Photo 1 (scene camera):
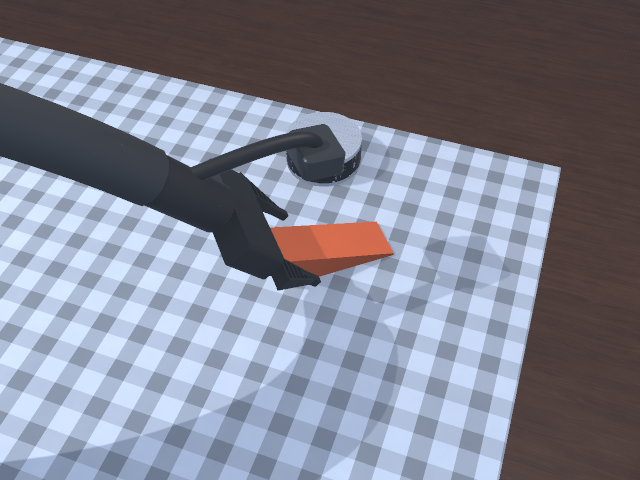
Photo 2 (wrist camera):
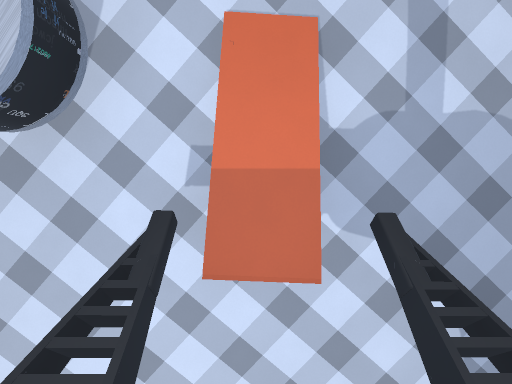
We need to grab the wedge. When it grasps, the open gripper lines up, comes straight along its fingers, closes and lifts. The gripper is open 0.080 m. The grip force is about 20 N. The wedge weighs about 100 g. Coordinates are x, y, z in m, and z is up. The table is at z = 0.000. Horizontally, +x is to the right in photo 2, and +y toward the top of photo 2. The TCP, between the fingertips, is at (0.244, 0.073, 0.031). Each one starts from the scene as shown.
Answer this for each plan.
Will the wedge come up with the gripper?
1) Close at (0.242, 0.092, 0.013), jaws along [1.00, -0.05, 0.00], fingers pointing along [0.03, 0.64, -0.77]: Yes
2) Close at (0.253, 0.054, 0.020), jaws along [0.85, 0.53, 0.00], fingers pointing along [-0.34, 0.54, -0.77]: No
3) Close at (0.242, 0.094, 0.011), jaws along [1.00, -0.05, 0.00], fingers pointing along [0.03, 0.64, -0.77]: Yes
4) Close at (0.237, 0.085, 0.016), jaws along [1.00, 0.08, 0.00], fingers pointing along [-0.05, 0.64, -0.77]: Yes
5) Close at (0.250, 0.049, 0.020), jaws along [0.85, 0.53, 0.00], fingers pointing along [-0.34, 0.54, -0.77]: No
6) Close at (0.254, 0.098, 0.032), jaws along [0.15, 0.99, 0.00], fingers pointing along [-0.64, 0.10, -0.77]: No
